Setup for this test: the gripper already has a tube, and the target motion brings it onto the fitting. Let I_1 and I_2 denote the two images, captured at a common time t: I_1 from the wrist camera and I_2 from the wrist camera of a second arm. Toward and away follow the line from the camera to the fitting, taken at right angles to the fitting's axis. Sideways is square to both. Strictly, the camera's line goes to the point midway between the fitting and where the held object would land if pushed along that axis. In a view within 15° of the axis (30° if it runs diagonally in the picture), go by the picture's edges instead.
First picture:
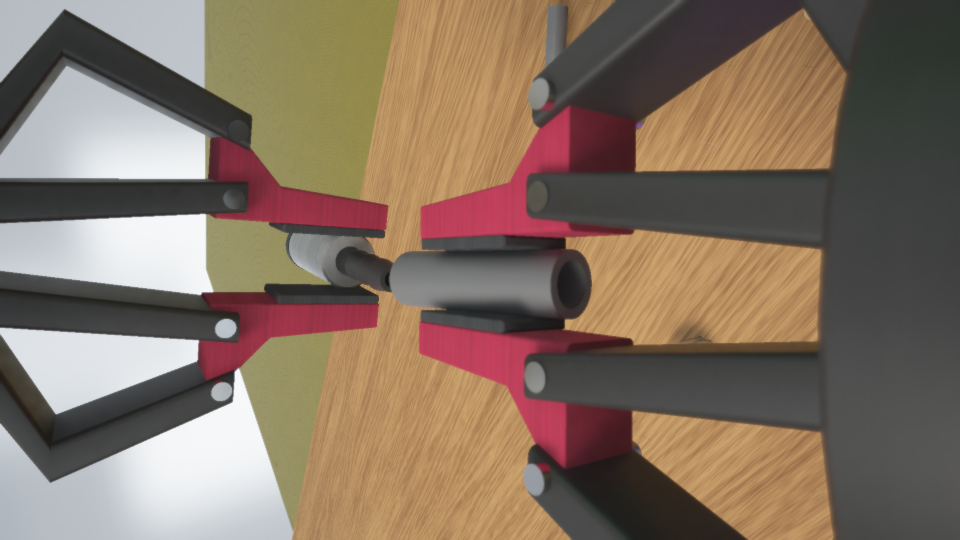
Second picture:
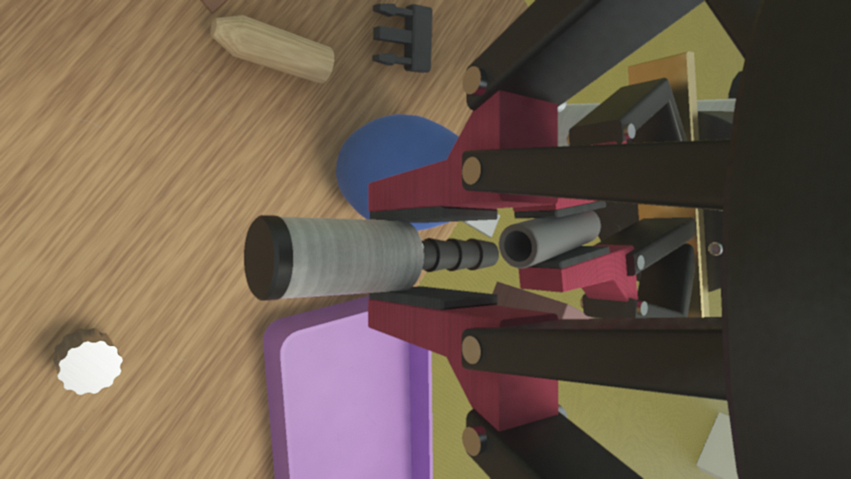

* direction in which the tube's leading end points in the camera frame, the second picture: [-0.62, 0.15, -0.77]
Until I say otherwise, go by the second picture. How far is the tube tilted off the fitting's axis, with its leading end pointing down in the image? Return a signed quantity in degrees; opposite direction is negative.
+9
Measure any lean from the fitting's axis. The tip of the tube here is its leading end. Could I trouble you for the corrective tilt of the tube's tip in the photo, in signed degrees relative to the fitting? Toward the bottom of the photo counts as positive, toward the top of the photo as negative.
-9°
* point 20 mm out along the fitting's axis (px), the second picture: (540, 253)
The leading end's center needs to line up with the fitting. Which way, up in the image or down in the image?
down
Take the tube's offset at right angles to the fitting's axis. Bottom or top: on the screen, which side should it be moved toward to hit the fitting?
bottom
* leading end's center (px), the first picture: (410, 278)
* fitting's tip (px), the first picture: (392, 279)
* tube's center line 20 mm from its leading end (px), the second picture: (551, 235)
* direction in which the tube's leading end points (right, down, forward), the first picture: [-0.72, -0.01, 0.69]
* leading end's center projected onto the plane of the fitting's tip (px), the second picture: (491, 246)
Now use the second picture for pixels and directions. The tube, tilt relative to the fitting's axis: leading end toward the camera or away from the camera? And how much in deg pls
12° toward
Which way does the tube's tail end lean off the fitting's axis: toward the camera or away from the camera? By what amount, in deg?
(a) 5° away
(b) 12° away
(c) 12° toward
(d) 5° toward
b
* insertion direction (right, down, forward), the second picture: [-0.78, -0.01, -0.63]
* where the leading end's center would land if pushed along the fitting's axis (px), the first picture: (391, 271)
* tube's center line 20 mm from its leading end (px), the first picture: (475, 280)
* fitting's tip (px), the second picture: (490, 254)
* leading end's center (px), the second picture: (517, 246)
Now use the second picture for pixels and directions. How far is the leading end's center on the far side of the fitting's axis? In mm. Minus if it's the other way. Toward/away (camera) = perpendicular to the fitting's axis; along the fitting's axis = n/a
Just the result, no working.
-0.5
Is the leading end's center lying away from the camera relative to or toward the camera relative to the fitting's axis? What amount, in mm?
0.5 mm toward
